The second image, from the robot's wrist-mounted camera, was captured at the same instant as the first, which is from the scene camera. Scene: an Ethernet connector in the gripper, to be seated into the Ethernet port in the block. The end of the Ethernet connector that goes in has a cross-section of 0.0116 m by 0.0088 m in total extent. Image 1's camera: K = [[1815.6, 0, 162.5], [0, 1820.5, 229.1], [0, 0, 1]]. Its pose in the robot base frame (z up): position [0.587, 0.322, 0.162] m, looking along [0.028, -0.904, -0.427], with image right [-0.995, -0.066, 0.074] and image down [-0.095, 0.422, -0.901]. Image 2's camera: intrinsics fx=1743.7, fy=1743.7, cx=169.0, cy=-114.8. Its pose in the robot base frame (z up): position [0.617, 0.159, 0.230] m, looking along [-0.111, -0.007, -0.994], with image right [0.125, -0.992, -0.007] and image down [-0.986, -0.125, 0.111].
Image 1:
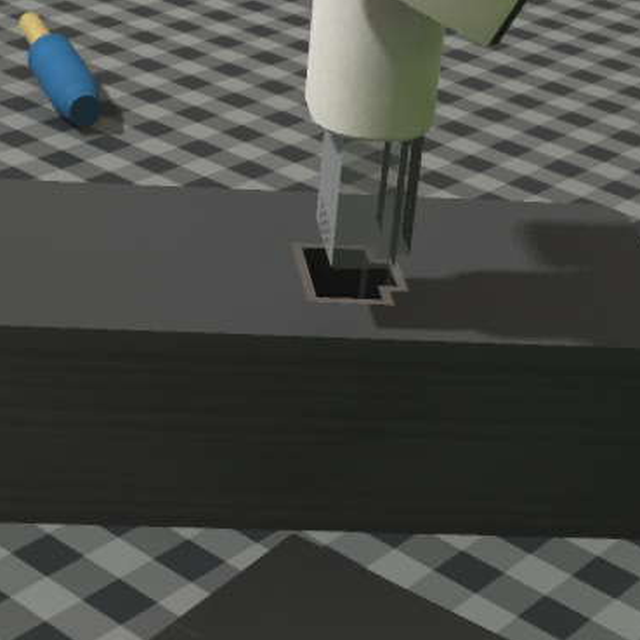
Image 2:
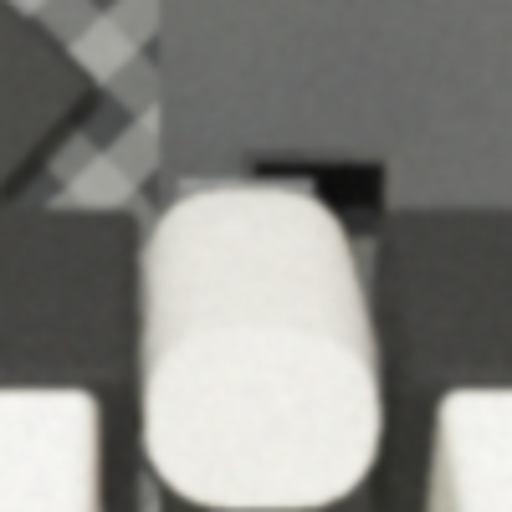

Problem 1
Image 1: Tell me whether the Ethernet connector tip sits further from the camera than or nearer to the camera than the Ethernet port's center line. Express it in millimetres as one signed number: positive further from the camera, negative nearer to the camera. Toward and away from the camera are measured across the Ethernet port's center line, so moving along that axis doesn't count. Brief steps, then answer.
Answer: Image 1: tip at [354, 244], Ethernet port at [341, 273]
Image 2: tip at [244, 216], Ethernet port at [320, 199]
Let g be the gap along the axis, d the offset away from image 1's camera, and s the offset to the right in image 1
s ≈ 1.0 mm
In image 1 it looks 3.2 mm out along the axis: 0.9 g + 0.44 d = 3.2
In image 2 it looks -6.8 mm across the axis (right is positive): 0.89 d - 0.46 s = -6.8
Solving: g = 7.0 mm, d = -7.1 mm
So: -7.1
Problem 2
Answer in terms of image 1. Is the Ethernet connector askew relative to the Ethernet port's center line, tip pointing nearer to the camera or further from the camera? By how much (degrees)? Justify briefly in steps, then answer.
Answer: If it were straight, the Ethernet connector would be seen about 65° from end-on
It's seen about 64° from end-on
Its tail end leans 65 - 64 = 1° nearer to the camera, so its tip points further from the camera
So: Further, 1 deg
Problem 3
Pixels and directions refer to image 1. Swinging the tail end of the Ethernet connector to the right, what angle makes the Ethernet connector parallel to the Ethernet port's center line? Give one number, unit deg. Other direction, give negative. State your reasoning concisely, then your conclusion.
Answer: Tip at [354, 244]
20 mm back along its center line: [372, 67]
If it were straight, that would be at [377, 66]
The difference has a component of 5.1 px to the left
At about 9.94 px/mm, that's 5.1 / 9.94 = 0.5 mm
Its tail end leans asin(0.5 / 20) = 1° that way, so its tip points to the right
So: +1
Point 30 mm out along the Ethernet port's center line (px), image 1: [374, 15]
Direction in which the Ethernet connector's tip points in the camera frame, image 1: [-0.05, 0.90, 0.44]
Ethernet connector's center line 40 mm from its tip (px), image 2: [258, 383]
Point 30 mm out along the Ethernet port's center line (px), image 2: [351, 315]
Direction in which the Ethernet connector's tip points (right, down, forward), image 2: [0.02, -0.08, 1.00]
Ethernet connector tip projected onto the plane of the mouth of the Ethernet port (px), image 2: [241, 193]
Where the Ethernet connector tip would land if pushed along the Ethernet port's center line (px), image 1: [346, 303]
